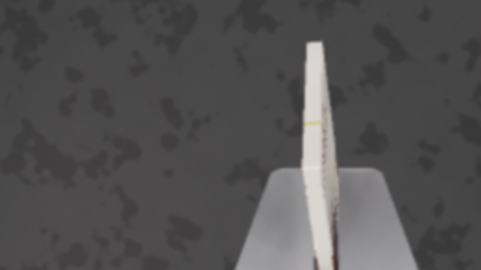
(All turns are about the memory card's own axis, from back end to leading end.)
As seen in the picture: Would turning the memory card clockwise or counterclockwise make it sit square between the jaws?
Clockwise
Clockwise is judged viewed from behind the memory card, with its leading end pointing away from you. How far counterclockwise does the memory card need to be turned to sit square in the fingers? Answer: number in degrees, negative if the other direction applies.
-6
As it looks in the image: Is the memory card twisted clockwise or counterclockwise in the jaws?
Counterclockwise
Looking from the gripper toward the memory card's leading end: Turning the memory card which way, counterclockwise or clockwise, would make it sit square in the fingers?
Clockwise
